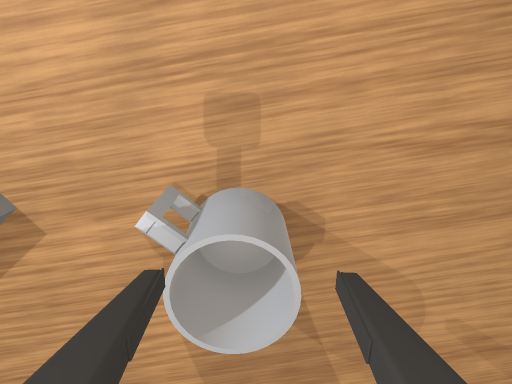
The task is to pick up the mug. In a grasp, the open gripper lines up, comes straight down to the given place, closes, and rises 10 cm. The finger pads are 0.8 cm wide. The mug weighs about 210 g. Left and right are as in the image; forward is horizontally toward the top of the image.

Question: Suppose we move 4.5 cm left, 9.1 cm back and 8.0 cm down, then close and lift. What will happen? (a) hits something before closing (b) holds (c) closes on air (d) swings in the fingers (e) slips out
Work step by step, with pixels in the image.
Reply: Open fingertips: (138, 333) and (230, 334)
Their height above the table: 6.1 cm
Way in: clear.
Between the pads: nothing. They close 0.6 cm to the side of it.
Answer: c

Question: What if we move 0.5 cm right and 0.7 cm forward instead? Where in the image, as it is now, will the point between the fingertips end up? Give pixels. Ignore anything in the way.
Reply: (265, 261)

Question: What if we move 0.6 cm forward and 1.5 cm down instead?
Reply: (250, 244)

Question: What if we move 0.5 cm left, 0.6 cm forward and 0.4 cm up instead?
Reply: (234, 269)

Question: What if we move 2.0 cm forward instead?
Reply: (250, 226)
